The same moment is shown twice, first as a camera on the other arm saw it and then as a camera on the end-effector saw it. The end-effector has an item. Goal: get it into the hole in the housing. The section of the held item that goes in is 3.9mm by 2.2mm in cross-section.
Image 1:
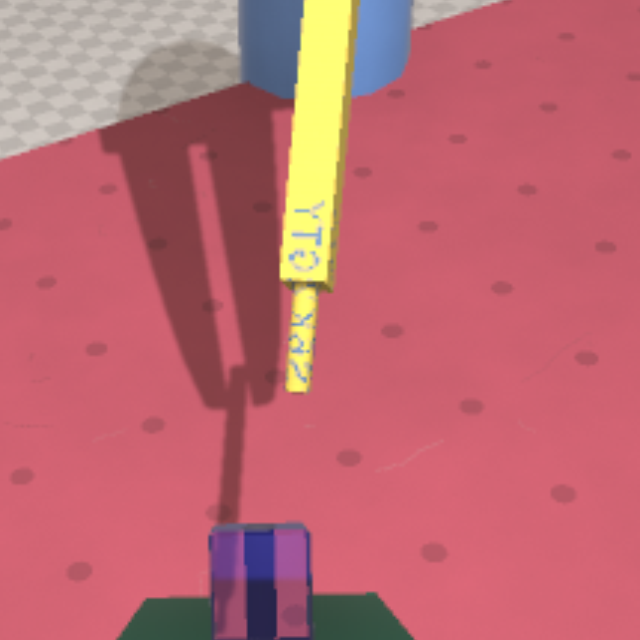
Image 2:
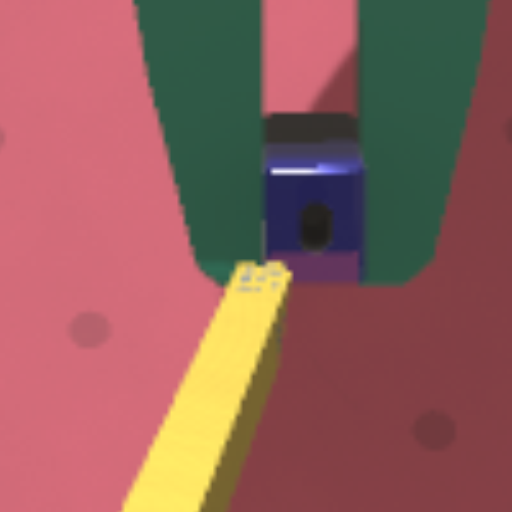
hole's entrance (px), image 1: (258, 526)
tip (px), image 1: (297, 392)
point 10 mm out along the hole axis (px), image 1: (255, 414)
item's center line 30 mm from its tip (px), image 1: (327, 61)
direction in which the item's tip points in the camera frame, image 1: [-0.09, 1.00, -0.01]
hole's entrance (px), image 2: (315, 227)
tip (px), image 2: (272, 282)
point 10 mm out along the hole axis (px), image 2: (318, 257)
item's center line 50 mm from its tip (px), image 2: (183, 497)
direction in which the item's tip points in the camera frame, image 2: [0.22, -0.26, 0.94]
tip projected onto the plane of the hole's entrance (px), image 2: (271, 245)
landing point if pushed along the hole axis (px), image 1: (301, 524)

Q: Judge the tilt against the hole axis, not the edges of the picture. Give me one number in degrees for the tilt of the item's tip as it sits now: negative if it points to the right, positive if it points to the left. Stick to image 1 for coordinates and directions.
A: +7°

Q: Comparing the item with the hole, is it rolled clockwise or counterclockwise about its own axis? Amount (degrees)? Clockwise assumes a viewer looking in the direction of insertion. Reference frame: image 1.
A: Hard to tell from this view: somewhere between 13° clockwise and 15° counterclockwise. I'd look again from closer, or from another side.

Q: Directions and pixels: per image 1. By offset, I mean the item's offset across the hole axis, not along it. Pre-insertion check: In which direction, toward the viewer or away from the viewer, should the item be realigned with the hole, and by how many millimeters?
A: Toward the viewer, 1.7 mm
